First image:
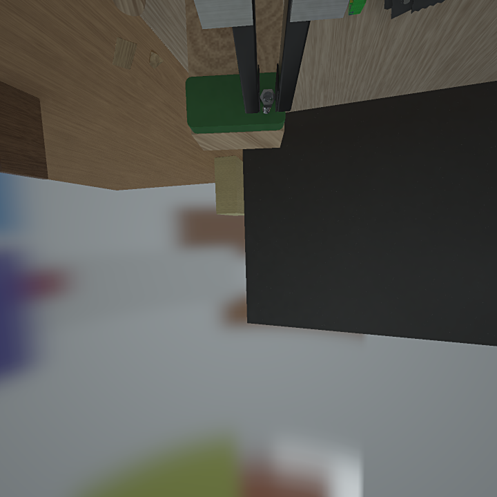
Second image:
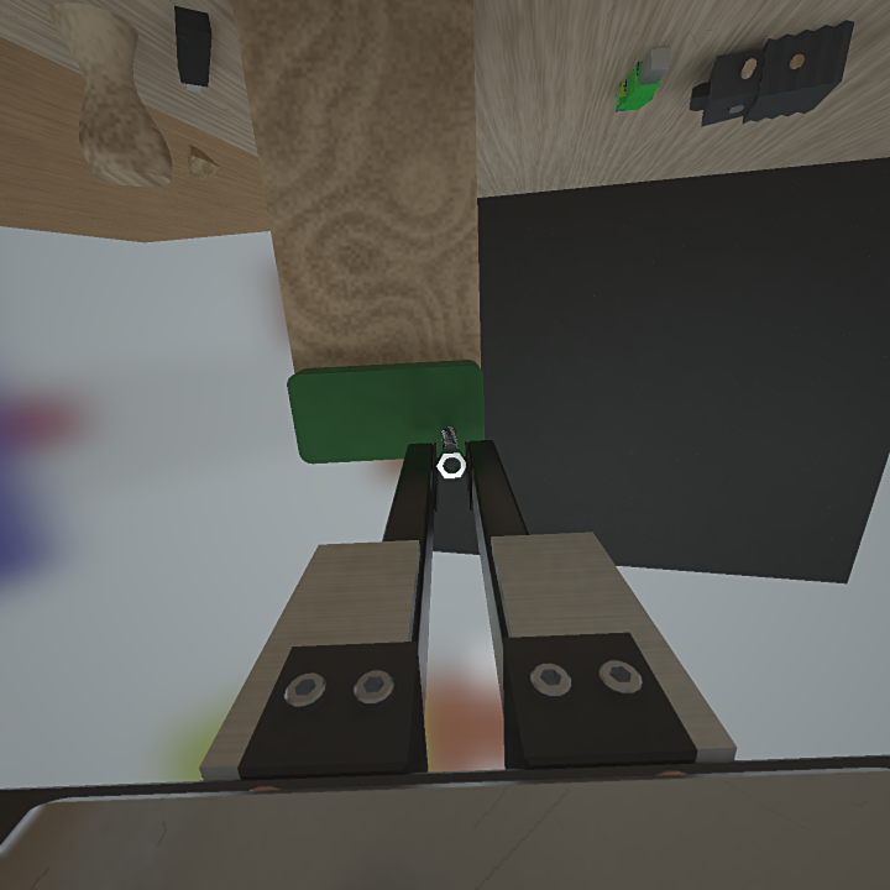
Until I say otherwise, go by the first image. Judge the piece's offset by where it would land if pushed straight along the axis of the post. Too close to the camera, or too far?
Too close.
